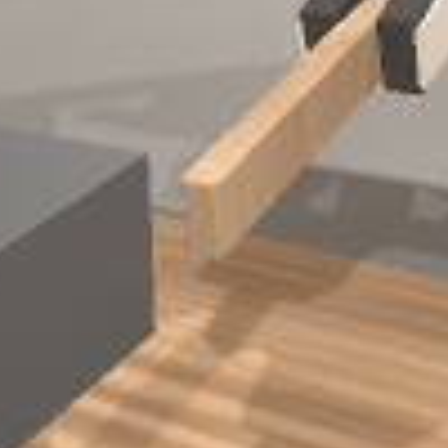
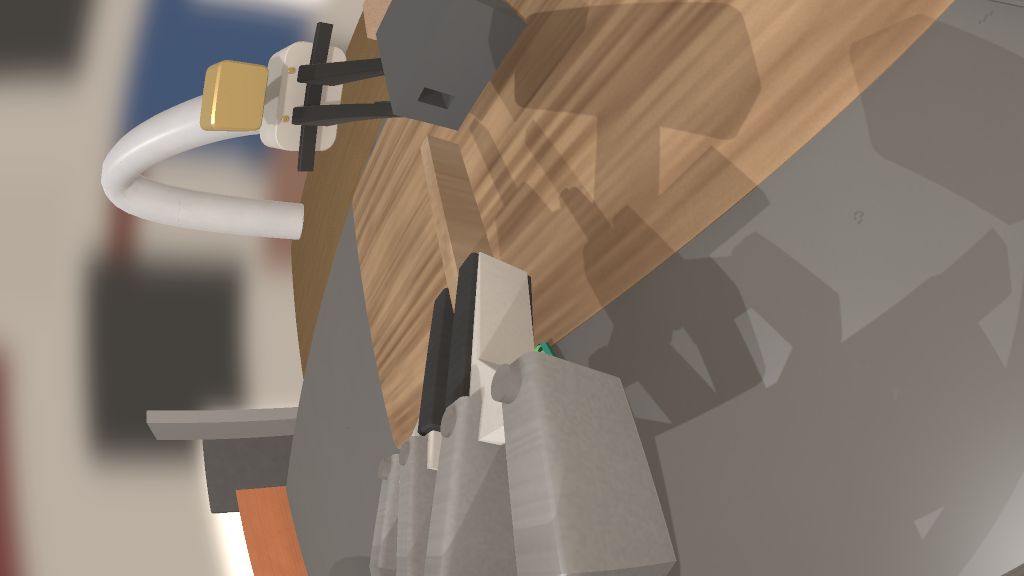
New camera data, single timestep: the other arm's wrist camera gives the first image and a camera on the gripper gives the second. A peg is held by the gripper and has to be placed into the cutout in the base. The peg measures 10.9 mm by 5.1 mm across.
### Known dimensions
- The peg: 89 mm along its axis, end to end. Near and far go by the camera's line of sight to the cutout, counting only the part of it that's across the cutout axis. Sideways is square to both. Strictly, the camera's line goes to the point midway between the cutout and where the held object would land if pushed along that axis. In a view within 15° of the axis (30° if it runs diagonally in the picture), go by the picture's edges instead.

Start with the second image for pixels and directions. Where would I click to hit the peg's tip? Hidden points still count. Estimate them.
(439, 145)
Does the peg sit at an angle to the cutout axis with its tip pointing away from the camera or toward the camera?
away
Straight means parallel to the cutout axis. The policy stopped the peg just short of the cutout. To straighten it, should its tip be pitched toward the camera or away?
Its tip should be pitched toward the camera.
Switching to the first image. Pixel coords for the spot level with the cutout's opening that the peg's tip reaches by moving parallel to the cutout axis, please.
(151, 258)
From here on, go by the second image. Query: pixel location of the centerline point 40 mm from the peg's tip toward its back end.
(462, 237)
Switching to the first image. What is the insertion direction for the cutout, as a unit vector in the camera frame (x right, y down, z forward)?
[-0.60, 0.43, -0.68]
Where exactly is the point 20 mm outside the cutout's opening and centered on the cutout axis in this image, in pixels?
(166, 166)
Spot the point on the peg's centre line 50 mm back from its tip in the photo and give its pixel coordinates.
(348, 65)
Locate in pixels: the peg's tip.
(200, 220)
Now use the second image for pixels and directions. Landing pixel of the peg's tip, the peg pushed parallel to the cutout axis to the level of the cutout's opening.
(431, 123)
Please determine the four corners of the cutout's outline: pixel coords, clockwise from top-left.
(424, 87), (455, 96), (447, 109), (417, 101)
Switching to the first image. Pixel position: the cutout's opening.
(85, 222)
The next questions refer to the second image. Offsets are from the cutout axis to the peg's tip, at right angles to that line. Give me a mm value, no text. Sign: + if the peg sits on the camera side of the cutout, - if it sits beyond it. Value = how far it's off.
-9
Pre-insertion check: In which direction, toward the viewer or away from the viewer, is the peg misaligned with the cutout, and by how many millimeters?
Away from the viewer, 9 mm
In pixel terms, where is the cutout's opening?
(436, 98)
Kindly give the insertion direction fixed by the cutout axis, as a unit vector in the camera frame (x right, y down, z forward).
[-0.33, -0.83, 0.46]
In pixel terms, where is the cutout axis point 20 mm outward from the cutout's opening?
(450, 134)
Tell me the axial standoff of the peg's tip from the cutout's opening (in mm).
12 mm
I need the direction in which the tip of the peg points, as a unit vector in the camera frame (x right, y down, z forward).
[-0.26, -0.80, 0.54]
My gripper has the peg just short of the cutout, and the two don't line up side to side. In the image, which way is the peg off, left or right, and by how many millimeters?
Left, 4 mm
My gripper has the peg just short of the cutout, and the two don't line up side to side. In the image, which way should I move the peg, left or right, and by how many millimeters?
Right, 4 mm
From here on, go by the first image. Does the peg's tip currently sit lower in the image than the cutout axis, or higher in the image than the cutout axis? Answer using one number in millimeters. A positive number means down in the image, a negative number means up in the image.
8
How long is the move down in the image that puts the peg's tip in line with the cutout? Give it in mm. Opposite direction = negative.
-8
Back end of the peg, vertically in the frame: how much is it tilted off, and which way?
5.7°, up
